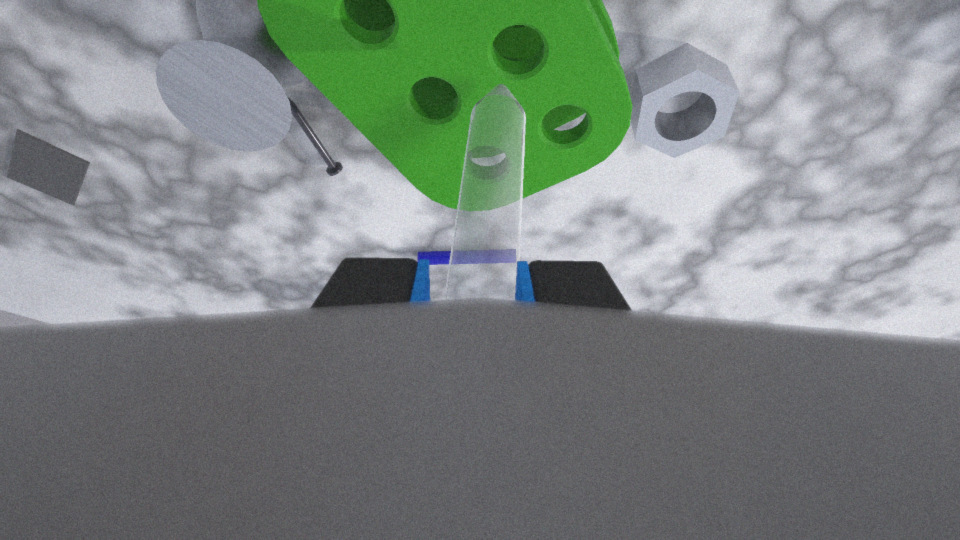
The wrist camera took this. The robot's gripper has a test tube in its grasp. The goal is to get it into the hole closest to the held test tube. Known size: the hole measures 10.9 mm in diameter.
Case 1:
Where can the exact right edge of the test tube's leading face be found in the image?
x=507, y=89
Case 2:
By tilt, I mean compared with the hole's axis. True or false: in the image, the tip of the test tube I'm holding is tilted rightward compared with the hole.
True
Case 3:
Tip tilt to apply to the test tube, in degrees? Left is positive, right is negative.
+3°
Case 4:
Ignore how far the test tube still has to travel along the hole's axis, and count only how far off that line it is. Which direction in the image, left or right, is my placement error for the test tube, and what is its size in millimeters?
Left, 3.4 mm
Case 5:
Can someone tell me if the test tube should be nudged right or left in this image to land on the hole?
It should be nudged right.
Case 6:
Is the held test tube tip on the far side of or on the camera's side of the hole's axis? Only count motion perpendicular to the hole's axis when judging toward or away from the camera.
Far side
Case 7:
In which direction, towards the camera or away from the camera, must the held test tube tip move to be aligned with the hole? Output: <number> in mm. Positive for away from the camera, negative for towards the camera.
-1.8
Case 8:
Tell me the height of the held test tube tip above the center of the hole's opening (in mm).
10.1
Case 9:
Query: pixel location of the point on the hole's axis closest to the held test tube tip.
x=518, y=81
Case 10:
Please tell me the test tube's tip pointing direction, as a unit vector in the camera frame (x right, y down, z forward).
[0.08, -0.79, 0.61]
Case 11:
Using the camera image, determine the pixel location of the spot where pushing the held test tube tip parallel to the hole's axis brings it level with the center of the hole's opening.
x=501, y=61
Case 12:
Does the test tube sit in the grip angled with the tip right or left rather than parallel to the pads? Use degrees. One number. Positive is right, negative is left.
4
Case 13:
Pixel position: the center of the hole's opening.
x=517, y=52
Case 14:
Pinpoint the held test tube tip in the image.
x=501, y=89
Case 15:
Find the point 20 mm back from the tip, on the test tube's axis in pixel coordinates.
x=494, y=157
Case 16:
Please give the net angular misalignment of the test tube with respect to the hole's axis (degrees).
3
